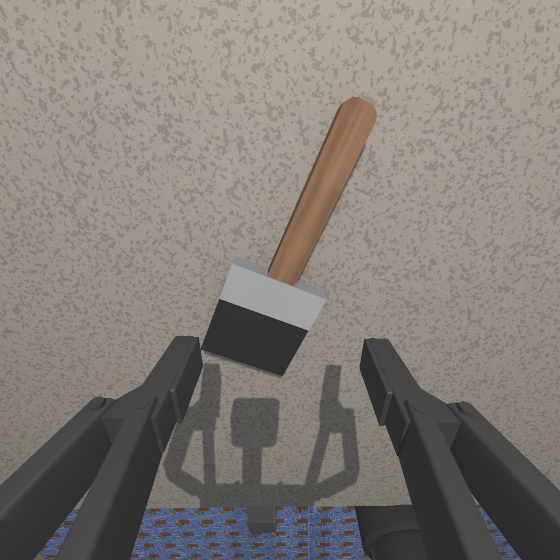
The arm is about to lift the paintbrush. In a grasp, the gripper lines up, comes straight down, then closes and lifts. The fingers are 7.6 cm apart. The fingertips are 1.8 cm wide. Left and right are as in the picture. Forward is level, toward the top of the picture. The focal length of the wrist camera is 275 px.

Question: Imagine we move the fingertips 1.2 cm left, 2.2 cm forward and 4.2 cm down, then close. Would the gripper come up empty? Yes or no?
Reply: Yes

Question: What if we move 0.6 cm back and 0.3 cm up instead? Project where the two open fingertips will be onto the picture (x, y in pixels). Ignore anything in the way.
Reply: (201, 365) and (361, 367)
